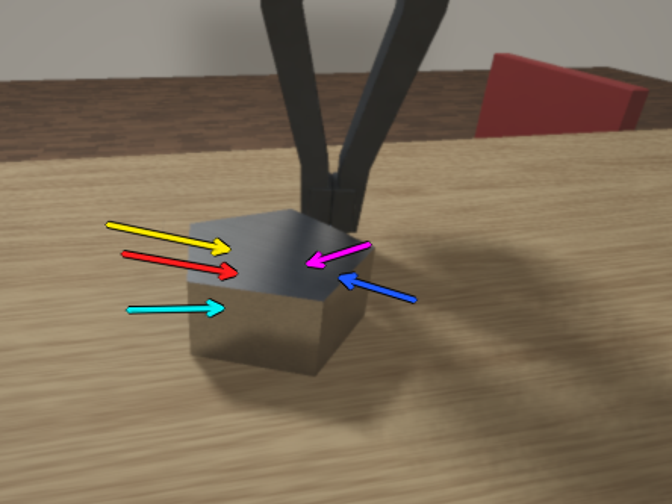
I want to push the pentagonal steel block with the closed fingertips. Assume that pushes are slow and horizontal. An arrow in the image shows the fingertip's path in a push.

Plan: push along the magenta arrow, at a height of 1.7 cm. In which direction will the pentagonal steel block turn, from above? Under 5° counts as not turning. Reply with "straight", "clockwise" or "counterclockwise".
straight

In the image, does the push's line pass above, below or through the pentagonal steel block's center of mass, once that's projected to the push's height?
Through it

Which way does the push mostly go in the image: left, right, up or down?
left

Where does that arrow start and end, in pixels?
From (368, 244) to (309, 263)
